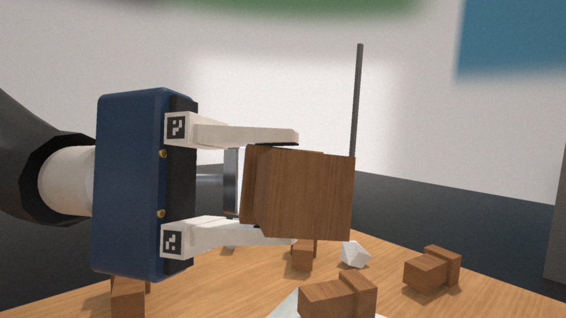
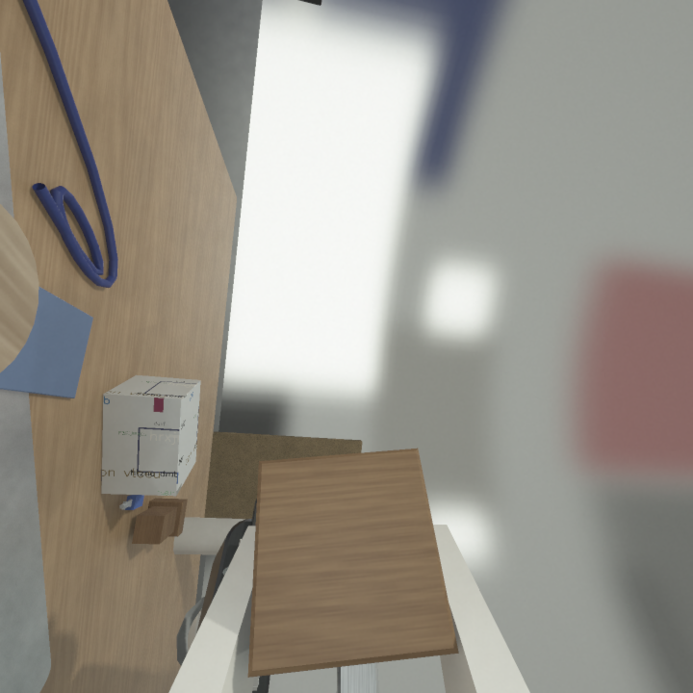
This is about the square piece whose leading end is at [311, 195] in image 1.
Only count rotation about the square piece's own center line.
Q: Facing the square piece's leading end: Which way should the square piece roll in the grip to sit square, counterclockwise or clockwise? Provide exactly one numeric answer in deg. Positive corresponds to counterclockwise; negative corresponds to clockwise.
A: 4.5
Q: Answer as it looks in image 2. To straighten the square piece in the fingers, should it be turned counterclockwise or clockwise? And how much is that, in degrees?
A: Clockwise, 4.5°
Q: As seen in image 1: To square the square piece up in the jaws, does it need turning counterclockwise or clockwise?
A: Counterclockwise
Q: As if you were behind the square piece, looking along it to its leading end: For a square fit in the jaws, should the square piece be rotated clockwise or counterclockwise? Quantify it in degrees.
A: Clockwise, 4.5°
